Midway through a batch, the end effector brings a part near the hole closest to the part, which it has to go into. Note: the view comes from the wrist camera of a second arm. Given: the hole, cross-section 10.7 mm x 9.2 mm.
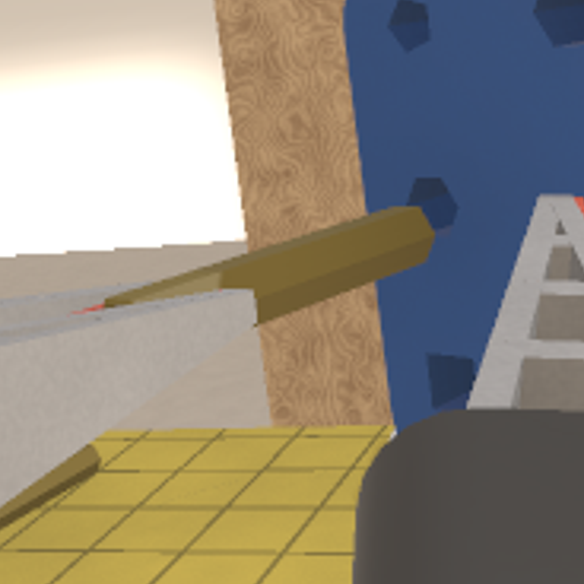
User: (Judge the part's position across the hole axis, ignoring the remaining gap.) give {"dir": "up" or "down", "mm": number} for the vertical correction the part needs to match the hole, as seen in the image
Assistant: {"dir": "up", "mm": 2.8}
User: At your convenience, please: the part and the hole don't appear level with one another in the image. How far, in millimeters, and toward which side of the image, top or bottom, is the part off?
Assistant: Toward the bottom, 2.8 mm
